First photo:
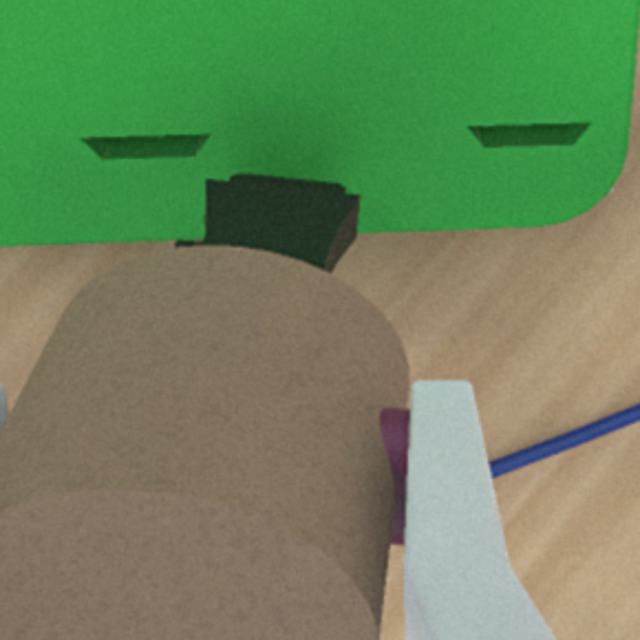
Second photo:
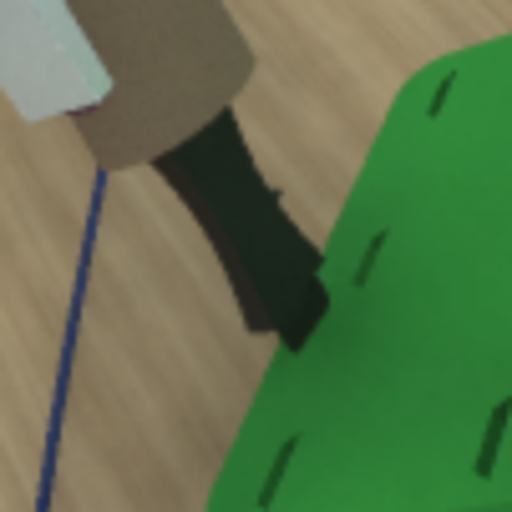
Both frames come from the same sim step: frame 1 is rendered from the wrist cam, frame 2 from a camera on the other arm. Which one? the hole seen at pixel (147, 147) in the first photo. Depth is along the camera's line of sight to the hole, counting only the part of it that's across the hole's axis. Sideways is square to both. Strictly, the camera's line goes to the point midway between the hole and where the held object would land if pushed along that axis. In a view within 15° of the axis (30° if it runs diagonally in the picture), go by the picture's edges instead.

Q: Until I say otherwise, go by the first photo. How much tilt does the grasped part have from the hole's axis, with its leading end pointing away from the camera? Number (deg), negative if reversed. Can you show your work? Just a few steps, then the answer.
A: If it were straight, the grasped part would be seen about 27° from end-on
It's seen about 23° from end-on
Its back end leans 27 - 23 = 4° nearer to the camera, so its leading end points further from the camera
=> 4

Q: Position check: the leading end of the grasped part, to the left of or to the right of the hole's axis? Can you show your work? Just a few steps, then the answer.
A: Leading end at (289, 184), hole at (147, 147)
Gap along the axis ≈ 1.3 mm
Pushed straight in, it lands at (289, 180)
Its miss has a component of 146.2 px to the right
Scale that way ≈ 7.77 px/mm
Offset = 146.2 / 7.77 = 18.8 mm
=> Right

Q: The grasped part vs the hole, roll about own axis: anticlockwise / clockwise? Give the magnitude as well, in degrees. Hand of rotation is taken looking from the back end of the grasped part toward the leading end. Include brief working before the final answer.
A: Across its leading end, its midline runs from (242, 179) to (336, 189)
Matched to the hole, that would run from (242, 184) to (336, 184)
So it's rolled about 6° clockwise
=> Clockwise, 6°

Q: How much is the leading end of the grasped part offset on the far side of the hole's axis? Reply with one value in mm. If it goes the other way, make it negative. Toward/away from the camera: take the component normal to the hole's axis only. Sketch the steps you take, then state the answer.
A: The first photo: leading end at (289, 184), hole at (147, 147)
The second photo: leading end at (309, 331), hole at (368, 259)
Let g be the gap along the axis, d the offset away from the first photo's camera, and s the offset to the right in the first photo
s ≈ 18.8 mm
In the first photo it looks -0.8 mm out along the axis: 0.44 g + 0.89 d - 0.12 s = -0.8
In the second photo it looks -3.8 mm out along the axis: 0.88 g + 0.39 d - 0.28 s = -3.8
Solving: g = 1.2 mm, d = 1.0 mm
=> 1.0

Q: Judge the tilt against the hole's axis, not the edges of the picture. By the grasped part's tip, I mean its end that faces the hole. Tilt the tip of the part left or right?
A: Left

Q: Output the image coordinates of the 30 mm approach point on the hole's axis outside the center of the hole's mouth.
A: (111, 264)

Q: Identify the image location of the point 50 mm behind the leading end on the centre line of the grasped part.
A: (229, 379)

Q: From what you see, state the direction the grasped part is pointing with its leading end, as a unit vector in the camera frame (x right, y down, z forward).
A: [0.00, -0.43, 0.90]

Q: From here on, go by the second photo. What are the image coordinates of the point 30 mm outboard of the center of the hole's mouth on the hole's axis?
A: (277, 138)

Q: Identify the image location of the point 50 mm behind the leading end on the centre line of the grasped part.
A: (170, 97)

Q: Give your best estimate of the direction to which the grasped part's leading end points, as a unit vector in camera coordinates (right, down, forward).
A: [0.41, 0.76, 0.51]

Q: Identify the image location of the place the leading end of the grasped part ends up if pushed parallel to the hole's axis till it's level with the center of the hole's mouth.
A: (313, 335)

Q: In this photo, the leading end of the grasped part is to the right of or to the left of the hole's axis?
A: Left

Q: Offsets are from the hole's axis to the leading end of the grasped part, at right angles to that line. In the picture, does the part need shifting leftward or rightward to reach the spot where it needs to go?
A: It needs shifting rightward.
